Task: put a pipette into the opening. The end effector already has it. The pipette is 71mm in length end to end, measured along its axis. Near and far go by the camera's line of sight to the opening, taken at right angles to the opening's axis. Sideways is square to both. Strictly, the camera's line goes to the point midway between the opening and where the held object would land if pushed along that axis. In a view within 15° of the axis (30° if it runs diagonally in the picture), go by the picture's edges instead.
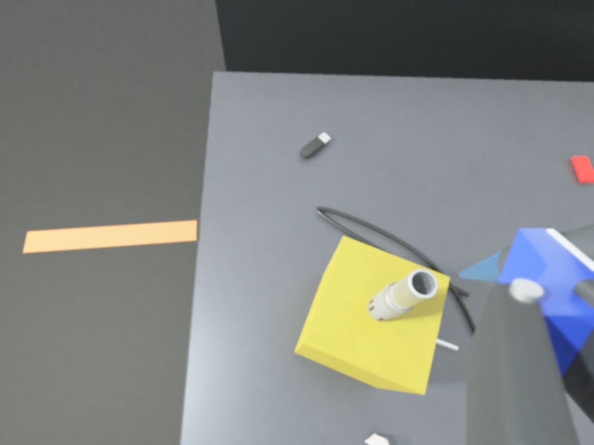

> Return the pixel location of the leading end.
(461, 274)
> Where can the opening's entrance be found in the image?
(423, 283)
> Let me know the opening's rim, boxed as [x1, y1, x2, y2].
[411, 271, 435, 295]
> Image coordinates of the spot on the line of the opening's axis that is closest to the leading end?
(464, 258)
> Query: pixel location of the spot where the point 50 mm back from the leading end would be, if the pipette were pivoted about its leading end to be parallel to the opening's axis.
(558, 225)
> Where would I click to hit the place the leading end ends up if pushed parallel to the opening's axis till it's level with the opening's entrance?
(420, 296)
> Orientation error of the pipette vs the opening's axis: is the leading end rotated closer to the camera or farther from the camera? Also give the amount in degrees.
Farther, 5.1°
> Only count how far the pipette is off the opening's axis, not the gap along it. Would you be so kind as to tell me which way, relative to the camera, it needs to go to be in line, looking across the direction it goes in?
Away from the camera
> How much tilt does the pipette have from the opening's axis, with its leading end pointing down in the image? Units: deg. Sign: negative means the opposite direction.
-8.6
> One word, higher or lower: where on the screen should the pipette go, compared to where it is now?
higher
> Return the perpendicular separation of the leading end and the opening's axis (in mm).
7.3 mm
